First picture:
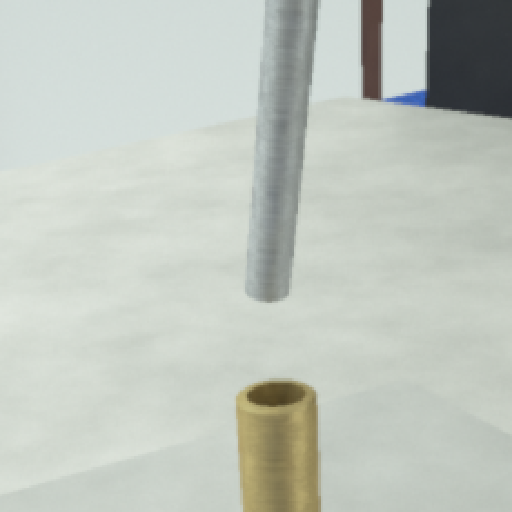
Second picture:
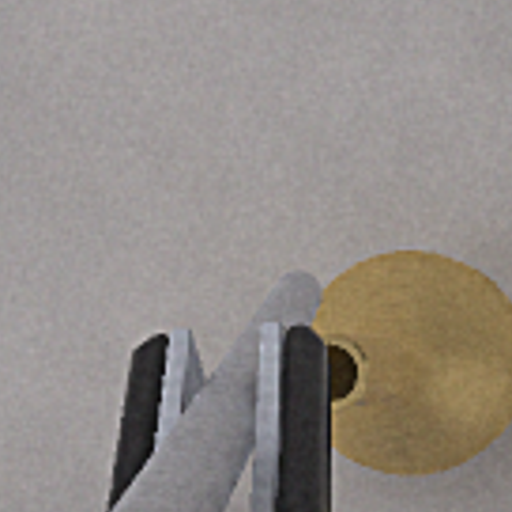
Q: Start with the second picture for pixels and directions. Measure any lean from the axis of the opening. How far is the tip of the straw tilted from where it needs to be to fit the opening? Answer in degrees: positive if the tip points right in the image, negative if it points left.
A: -8°
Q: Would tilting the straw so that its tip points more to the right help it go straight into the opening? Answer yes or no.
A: yes
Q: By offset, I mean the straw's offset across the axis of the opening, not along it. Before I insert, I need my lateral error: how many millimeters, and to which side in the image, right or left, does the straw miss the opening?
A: 1.5 mm, left
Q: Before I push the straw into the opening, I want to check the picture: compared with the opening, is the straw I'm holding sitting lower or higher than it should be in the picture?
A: higher
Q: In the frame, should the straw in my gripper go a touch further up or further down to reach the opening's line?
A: down
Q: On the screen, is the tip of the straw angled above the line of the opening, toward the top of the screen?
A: Yes
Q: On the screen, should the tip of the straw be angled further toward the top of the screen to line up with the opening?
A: No
